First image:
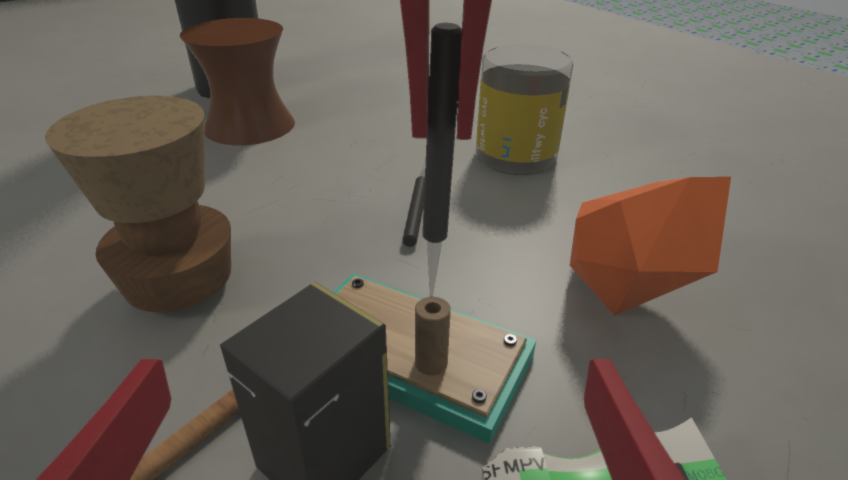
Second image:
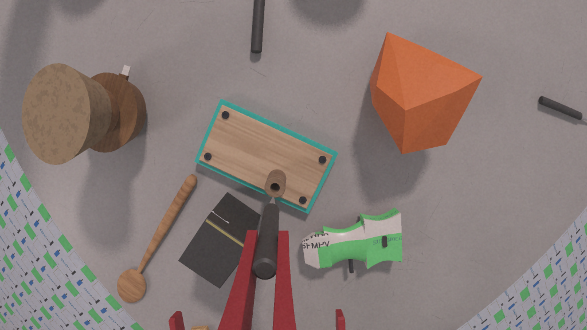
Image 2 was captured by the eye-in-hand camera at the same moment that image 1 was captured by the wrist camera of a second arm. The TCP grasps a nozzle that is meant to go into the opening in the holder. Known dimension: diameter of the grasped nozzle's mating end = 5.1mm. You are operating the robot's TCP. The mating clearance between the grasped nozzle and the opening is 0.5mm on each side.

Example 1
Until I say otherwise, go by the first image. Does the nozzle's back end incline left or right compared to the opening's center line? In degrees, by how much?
right, 1 degree
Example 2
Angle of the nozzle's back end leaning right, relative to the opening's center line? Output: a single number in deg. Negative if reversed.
+1
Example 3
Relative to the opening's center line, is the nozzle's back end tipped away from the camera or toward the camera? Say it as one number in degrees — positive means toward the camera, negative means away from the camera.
0
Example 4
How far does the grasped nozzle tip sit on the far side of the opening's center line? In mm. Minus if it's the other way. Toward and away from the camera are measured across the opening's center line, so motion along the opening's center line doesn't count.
-4
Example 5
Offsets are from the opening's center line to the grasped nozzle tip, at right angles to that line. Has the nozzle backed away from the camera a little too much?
No
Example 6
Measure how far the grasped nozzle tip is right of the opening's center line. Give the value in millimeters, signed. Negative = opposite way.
-1
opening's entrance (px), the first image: (432, 307)
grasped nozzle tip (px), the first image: (431, 297)
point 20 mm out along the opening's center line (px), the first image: (434, 264)
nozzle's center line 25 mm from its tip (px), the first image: (434, 238)
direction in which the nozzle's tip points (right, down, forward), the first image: [-0.03, 0.81, 0.59]
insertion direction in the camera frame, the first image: [0.00, 0.81, 0.59]
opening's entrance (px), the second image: (274, 187)
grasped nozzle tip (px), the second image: (273, 197)
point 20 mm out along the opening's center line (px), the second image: (273, 196)
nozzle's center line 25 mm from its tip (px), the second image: (271, 209)
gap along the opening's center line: 9 mm
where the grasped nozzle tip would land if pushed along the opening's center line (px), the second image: (273, 193)
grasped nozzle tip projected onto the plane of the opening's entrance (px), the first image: (430, 315)
